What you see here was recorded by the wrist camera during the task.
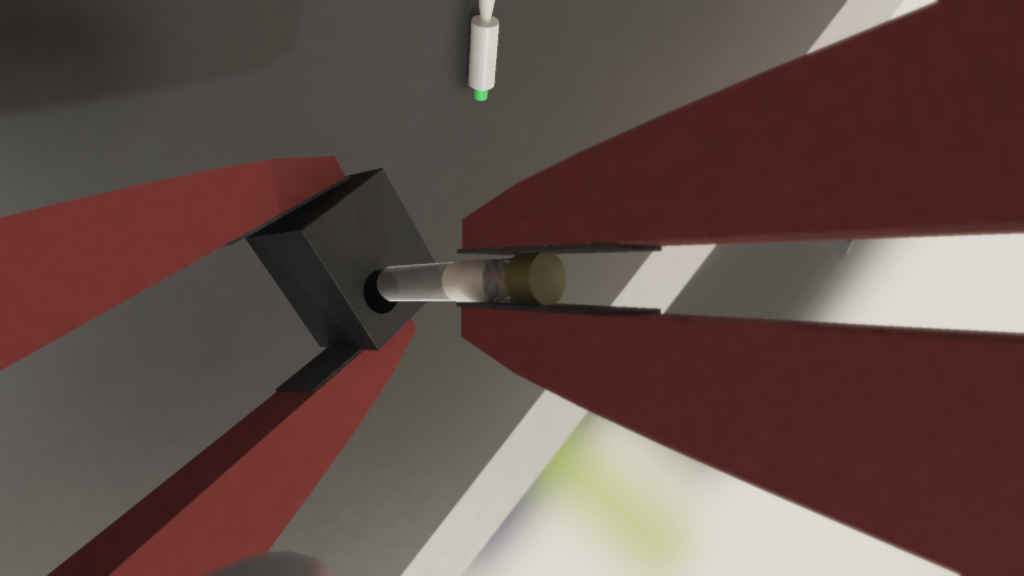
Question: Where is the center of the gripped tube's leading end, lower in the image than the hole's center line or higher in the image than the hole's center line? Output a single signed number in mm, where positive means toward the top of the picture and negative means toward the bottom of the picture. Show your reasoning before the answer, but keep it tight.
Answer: Tip at (390, 283), hole at (381, 291)
Gap along the axis ≈ 3.7 mm
Pushed straight in, it lands at (381, 284)
Its miss has a component of 7.5 px toward the top of the picture
Scale that way ≈ 4.08 px/mm
Offset = 7.5 / 4.08 = 1.8 mm
So: 1.8
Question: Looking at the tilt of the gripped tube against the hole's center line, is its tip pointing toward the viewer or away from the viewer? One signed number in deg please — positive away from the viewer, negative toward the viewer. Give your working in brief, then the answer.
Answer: Tip at (390, 283)
50 mm back along its center line: (541, 278)
If it were straight, that would be at (555, 277)
The difference has a component of 13.2 px toward the viewer
At about 3.28 px/mm, that's 13.2 / 3.28 = 4.0 mm
Its back end leans asin(4.0 / 50) = 5° that way, so its tip points away from the viewer
So: 5
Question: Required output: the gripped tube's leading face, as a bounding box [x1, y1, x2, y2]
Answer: [377, 268, 403, 299]
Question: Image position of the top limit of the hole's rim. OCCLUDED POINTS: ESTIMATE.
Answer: (380, 269)
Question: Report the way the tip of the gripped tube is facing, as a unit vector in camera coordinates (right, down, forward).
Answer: [-0.69, 0.02, 0.73]
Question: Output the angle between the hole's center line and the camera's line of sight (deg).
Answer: 38
